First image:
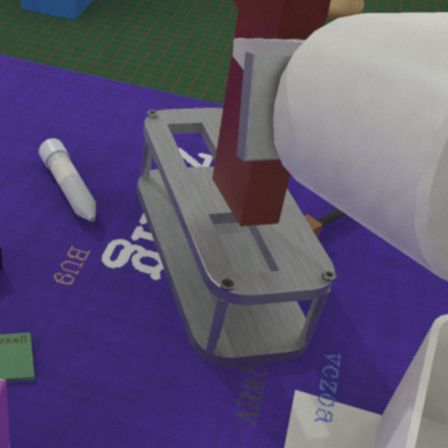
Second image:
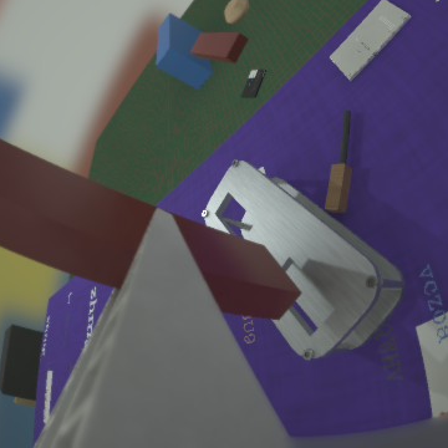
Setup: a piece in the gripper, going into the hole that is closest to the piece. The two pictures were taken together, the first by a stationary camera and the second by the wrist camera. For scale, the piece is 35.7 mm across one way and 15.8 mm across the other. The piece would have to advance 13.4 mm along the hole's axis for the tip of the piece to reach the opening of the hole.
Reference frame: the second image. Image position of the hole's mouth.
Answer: [299, 295]
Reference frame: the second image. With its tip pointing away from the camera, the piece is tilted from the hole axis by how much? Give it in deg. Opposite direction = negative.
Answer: -4
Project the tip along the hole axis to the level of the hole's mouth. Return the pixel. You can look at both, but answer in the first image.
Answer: [237, 228]
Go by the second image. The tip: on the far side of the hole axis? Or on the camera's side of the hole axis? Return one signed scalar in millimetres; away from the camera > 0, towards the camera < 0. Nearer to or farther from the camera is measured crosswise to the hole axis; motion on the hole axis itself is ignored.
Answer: +6.5
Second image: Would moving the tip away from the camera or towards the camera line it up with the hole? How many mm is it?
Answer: towards, 6.5 mm
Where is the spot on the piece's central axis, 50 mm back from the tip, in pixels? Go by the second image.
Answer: [178, 255]
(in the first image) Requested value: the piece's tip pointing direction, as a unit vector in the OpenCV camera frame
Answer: [-0.05, 0.77, 0.63]
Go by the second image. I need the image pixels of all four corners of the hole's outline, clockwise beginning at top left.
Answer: [289, 256], [336, 307], [310, 336], [268, 283]
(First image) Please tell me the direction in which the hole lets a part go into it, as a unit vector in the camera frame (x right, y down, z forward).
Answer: [-0.07, 0.71, 0.70]
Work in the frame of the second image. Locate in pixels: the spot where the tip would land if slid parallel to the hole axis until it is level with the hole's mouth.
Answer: [290, 283]
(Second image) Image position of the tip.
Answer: [273, 280]
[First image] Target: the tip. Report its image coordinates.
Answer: [243, 202]
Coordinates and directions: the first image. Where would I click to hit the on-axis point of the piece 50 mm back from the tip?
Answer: [266, 83]
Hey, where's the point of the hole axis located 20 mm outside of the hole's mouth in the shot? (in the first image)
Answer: [252, 201]
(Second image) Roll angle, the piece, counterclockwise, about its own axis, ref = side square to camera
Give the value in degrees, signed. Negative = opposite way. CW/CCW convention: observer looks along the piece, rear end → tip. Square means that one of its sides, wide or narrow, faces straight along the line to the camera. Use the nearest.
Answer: -31
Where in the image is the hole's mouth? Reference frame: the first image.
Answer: [242, 241]
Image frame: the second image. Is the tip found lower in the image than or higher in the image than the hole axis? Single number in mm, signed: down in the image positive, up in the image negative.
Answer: -5.1
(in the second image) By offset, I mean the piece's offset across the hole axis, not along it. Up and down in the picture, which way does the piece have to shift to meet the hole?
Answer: Down
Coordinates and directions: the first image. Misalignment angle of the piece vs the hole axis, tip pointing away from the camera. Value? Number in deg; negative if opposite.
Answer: -5
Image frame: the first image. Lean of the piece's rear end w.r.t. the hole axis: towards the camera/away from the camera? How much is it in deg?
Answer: away, 5°
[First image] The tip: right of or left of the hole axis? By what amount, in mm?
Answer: left, 3.4 mm
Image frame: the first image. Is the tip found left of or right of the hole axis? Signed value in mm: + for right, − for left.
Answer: -3.4
